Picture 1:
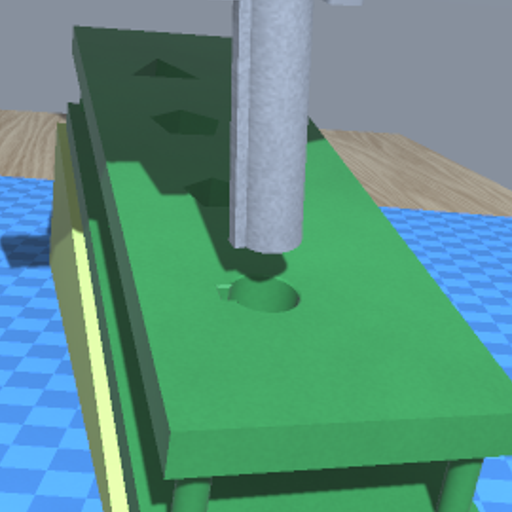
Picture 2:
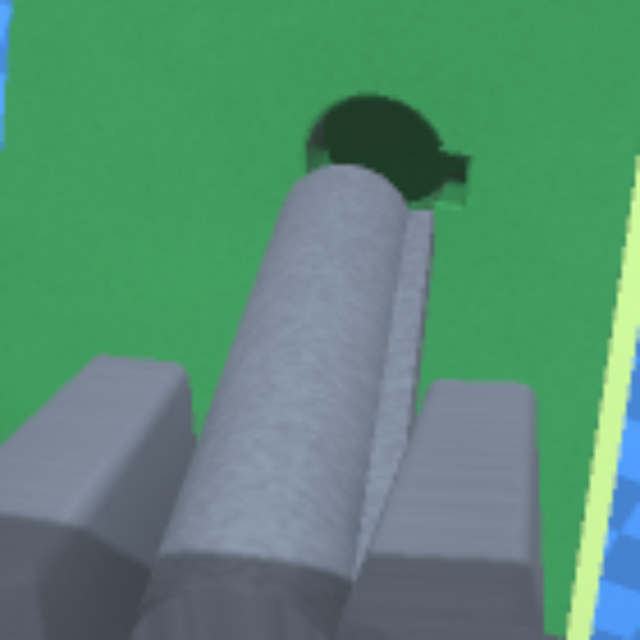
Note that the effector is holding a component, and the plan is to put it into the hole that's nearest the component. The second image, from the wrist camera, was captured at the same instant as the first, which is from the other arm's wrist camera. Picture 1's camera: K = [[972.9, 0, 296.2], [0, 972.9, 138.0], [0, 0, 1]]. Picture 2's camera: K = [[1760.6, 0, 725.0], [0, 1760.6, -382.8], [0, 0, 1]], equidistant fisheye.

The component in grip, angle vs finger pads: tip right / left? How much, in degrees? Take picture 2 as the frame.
6.7° left
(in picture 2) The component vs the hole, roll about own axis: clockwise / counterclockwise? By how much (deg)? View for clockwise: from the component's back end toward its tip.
8.6° counterclockwise
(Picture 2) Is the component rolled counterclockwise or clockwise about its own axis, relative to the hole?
Counterclockwise
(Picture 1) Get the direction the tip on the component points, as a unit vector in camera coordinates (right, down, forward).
[-0.04, 0.92, 0.39]
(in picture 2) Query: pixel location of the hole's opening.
[374, 166]
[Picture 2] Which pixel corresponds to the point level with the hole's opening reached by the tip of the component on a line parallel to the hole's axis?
[368, 190]
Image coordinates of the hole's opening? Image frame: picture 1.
[264, 292]
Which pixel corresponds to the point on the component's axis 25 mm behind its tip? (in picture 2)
[311, 364]
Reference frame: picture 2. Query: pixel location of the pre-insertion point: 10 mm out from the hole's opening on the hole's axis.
[348, 206]
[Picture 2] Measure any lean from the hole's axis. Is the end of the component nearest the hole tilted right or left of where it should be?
left
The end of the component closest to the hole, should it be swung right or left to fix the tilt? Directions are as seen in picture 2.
It should be swung right.
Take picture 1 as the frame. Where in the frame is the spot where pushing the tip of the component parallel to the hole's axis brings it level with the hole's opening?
[262, 285]
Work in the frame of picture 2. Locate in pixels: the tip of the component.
[346, 227]
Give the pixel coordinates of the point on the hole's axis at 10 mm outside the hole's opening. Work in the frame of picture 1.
[273, 238]
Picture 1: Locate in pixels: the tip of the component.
[270, 237]
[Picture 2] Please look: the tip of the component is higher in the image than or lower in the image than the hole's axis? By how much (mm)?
2.1 mm lower
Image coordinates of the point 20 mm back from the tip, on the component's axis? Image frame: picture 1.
[274, 124]
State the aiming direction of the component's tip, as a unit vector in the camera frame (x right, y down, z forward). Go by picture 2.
[-0.12, -0.02, 0.99]
